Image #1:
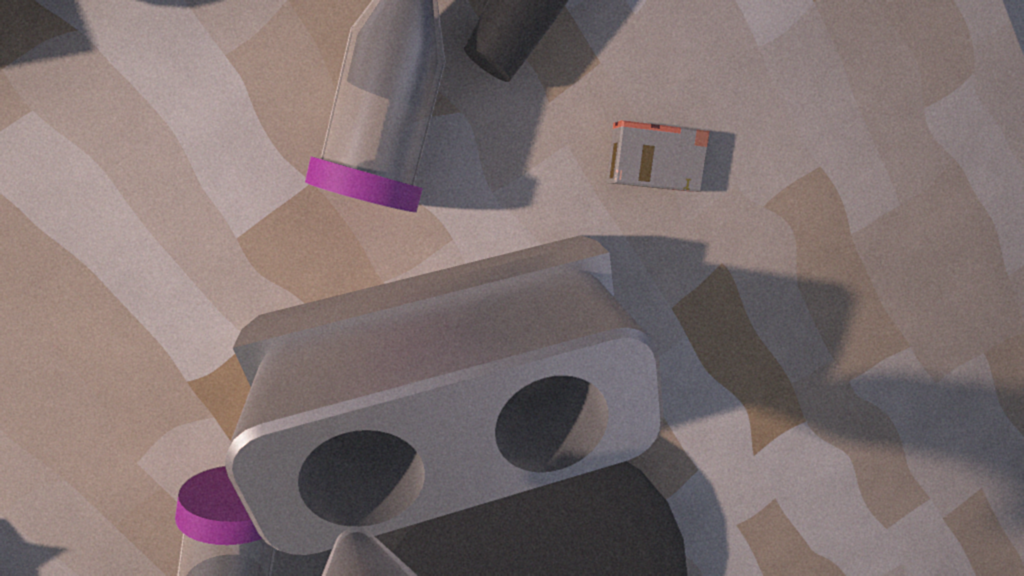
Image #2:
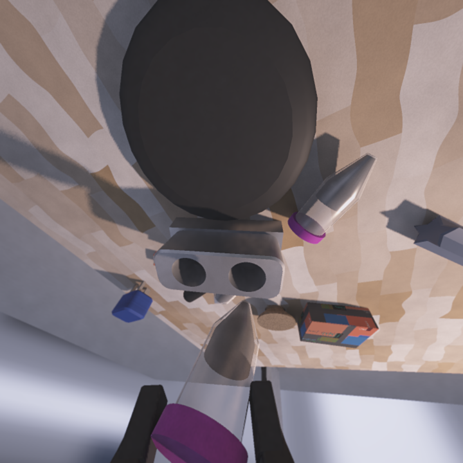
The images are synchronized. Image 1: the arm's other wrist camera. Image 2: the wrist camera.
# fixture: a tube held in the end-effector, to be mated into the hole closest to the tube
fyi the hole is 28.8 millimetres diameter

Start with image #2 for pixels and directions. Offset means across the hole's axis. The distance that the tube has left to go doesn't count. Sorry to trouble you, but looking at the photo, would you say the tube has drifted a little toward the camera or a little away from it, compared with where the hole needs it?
away
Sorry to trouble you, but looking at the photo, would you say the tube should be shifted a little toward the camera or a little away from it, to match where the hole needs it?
toward
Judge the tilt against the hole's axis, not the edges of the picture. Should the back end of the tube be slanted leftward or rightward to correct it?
It should be slanted rightward.
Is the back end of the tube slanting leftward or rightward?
It slants leftward.
